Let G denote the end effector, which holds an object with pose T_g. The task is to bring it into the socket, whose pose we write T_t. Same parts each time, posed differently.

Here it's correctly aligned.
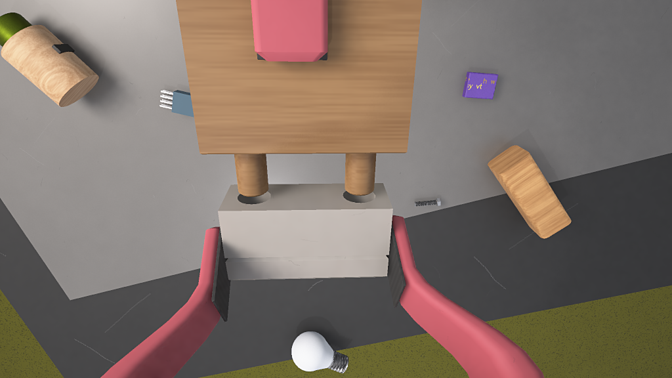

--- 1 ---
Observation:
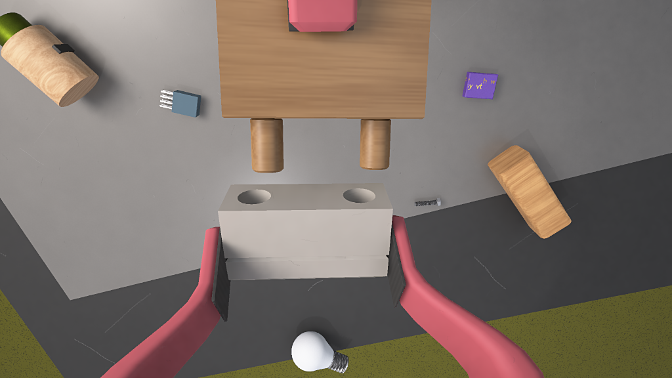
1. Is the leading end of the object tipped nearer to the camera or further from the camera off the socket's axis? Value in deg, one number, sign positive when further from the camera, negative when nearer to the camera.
-13
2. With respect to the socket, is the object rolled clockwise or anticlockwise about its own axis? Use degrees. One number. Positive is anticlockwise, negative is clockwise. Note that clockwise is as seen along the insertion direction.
+10
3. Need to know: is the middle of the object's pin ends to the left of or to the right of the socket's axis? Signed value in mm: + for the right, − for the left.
+5
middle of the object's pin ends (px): (322, 169)
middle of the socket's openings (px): (307, 195)
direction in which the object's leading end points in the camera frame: [-0.01, 0.98, 0.21]
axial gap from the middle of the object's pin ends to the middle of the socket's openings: 8 mm

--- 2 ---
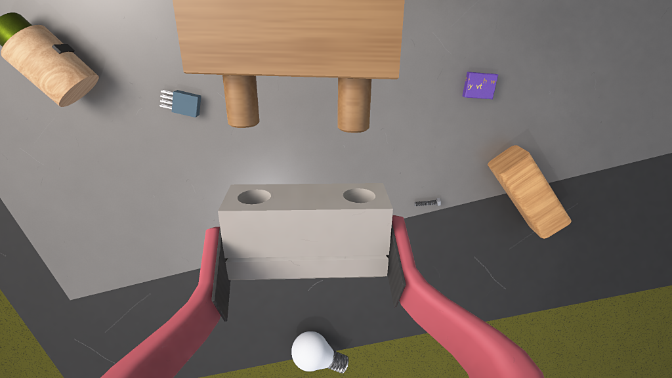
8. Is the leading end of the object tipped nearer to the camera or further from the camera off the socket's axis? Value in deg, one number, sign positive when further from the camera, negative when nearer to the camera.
-1
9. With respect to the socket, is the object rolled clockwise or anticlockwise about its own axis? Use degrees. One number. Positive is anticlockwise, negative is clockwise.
-10
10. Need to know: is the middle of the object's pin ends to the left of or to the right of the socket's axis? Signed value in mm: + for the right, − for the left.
-2
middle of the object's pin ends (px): (297, 126)
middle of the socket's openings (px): (307, 195)
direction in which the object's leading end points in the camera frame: [-0.01, 0.91, 0.41]
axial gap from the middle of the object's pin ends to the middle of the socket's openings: 20 mm
